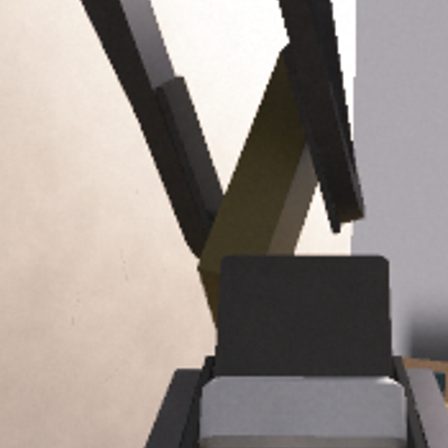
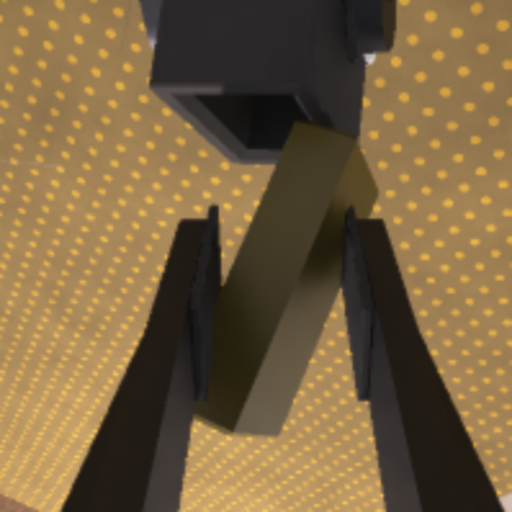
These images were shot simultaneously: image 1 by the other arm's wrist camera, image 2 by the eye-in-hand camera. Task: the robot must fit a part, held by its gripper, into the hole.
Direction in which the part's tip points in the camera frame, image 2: [0.39, -0.91, 0.15]
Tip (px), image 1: (232, 310)

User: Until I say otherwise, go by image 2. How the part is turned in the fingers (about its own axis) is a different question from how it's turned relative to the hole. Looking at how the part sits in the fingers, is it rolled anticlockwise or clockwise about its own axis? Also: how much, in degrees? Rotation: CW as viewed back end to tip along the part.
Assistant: Anticlockwise, 16°
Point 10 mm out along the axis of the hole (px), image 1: (305, 266)

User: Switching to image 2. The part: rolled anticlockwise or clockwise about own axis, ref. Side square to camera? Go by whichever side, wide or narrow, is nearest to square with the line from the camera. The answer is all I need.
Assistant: Anticlockwise
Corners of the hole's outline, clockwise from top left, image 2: (184, 98), (286, 98), (329, 160), (246, 157)
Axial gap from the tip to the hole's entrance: 2.7 mm
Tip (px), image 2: (342, 155)
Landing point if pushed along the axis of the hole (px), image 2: (344, 139)
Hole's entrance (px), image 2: (263, 132)
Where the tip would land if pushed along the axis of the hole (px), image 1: (231, 324)
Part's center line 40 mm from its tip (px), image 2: (246, 381)
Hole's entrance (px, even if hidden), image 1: (305, 316)

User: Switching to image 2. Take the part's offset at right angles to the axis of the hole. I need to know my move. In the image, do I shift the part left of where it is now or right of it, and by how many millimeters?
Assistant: Left of it, 13.5 mm

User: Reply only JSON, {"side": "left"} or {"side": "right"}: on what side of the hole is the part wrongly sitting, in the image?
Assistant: {"side": "right"}
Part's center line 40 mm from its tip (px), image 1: (296, 130)
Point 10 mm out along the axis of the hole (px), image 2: (256, 189)
